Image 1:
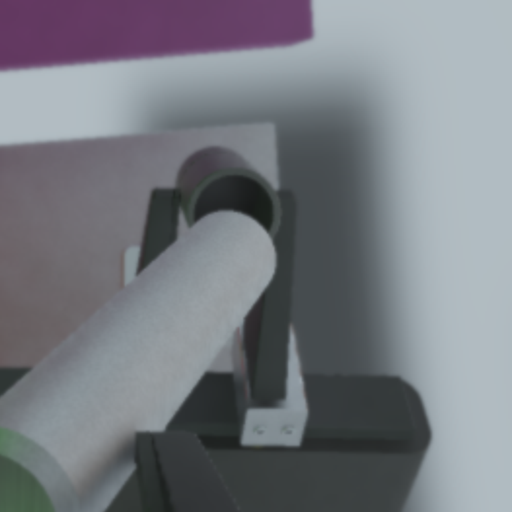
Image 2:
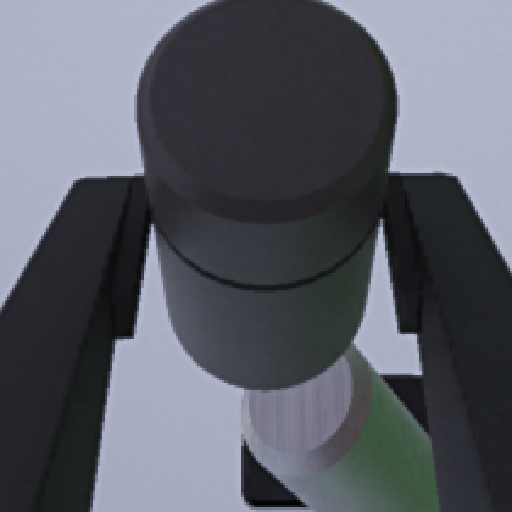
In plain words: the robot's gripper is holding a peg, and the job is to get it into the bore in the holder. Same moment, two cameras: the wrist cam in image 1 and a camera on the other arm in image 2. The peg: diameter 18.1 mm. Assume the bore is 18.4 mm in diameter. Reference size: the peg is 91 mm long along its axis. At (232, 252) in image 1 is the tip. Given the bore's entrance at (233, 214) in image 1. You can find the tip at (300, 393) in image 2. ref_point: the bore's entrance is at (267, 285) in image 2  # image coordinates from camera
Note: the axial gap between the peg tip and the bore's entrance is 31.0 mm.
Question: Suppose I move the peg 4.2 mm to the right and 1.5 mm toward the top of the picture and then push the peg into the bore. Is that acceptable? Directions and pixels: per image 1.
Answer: Not yet. Swing the peg's rear end 23° to the right and 5° toward the top of the picture, pivoting on its tip. Then make that move, and slide it straight in.

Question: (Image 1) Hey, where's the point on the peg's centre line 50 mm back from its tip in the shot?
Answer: (138, 356)

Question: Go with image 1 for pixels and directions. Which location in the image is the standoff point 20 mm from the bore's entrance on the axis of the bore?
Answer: (246, 233)

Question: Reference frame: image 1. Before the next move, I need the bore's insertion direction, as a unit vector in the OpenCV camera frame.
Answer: [0.02, -0.18, 0.98]

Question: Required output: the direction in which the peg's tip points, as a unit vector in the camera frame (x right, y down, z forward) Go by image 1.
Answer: [0.41, -0.25, 0.88]

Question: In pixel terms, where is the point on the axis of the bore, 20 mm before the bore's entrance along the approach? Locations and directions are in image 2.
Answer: (266, 351)

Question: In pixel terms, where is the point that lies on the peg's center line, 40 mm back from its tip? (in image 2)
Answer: (399, 500)

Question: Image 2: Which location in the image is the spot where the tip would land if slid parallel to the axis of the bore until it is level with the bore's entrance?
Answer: (306, 299)

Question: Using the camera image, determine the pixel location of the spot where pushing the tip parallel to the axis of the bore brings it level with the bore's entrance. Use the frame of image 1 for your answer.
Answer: (215, 220)

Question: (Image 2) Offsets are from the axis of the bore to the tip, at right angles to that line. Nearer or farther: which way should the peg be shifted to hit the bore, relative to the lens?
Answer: Farther
